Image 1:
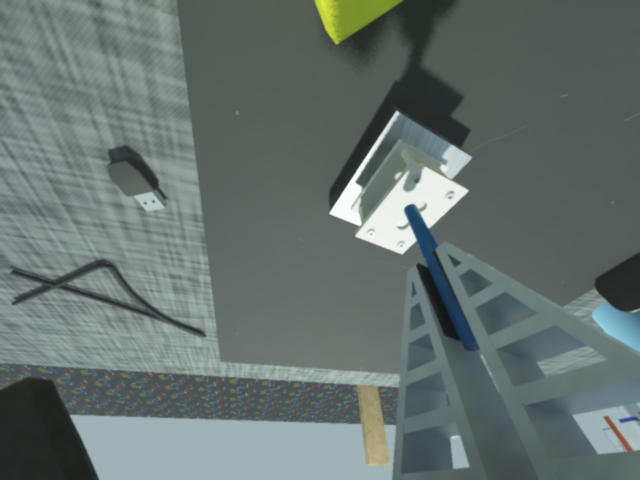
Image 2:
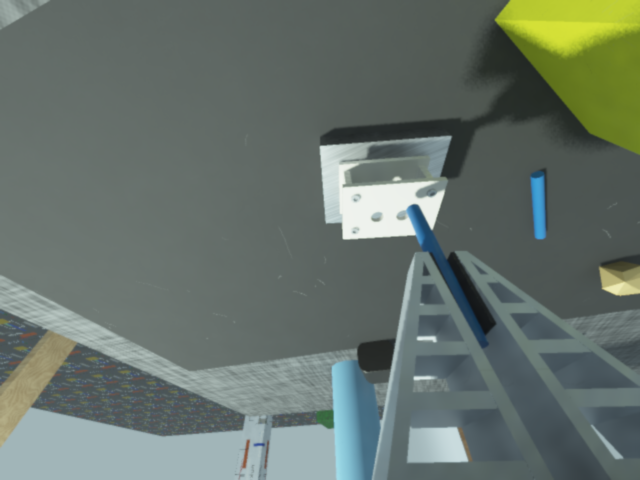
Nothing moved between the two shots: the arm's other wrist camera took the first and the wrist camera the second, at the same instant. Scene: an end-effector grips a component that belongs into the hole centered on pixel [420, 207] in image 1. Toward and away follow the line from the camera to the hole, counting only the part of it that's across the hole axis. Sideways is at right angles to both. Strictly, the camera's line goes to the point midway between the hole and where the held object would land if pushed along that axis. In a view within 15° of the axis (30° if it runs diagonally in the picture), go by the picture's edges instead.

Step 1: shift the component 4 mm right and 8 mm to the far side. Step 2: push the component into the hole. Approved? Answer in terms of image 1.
Yes. It's already straight, so go ahead.
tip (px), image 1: [410, 209]
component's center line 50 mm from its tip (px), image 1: [465, 322]
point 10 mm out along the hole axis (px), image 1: [428, 220]
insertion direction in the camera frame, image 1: [-0.01, -0.68, 0.73]
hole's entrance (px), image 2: [403, 215]
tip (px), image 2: [413, 209]
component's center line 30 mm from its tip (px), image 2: [438, 264]
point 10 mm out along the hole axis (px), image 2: [409, 229]
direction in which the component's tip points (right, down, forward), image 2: [0.00, -0.69, 0.72]
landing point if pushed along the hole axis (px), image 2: [407, 198]
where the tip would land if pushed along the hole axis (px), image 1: [405, 198]
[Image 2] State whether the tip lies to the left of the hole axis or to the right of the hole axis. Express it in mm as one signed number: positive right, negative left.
5
